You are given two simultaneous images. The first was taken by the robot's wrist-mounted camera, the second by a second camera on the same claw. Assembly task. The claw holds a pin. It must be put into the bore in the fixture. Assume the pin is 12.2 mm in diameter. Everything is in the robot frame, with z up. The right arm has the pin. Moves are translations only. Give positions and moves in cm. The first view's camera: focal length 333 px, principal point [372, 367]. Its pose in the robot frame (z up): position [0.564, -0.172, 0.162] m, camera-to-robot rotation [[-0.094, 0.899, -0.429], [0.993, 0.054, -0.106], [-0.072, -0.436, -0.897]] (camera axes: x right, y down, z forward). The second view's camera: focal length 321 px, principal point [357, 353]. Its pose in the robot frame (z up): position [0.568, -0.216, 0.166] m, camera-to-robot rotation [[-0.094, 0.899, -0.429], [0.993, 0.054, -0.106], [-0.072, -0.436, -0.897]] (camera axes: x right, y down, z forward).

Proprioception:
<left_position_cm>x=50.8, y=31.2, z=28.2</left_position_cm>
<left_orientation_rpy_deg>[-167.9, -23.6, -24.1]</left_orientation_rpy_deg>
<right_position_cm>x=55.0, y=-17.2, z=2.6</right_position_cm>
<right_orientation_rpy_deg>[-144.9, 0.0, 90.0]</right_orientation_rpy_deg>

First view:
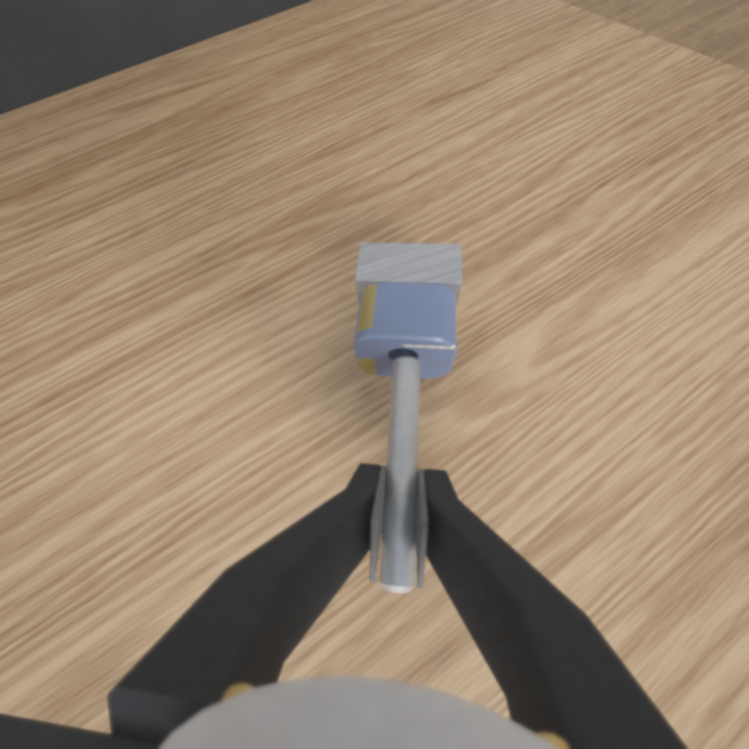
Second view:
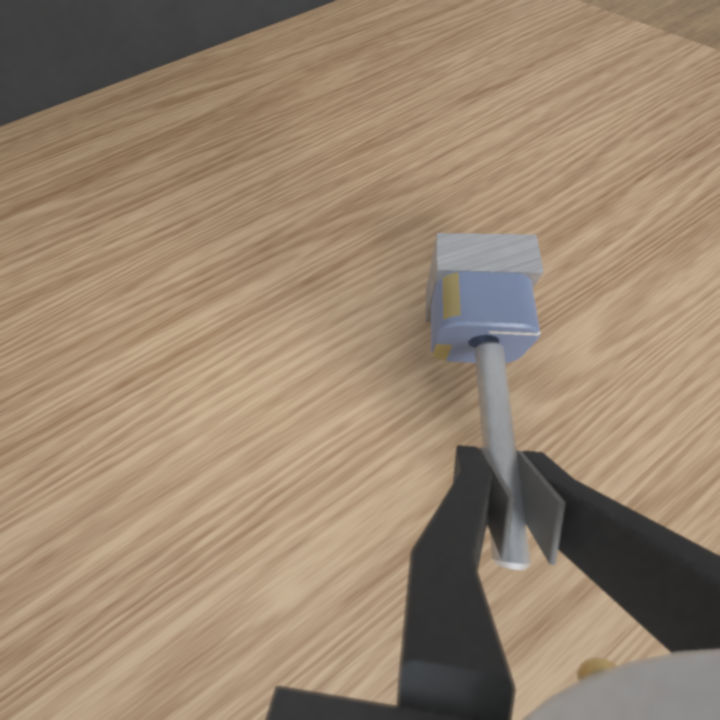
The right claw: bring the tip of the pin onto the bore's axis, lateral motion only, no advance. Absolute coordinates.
x=55.0, y=-17.4, z=2.5
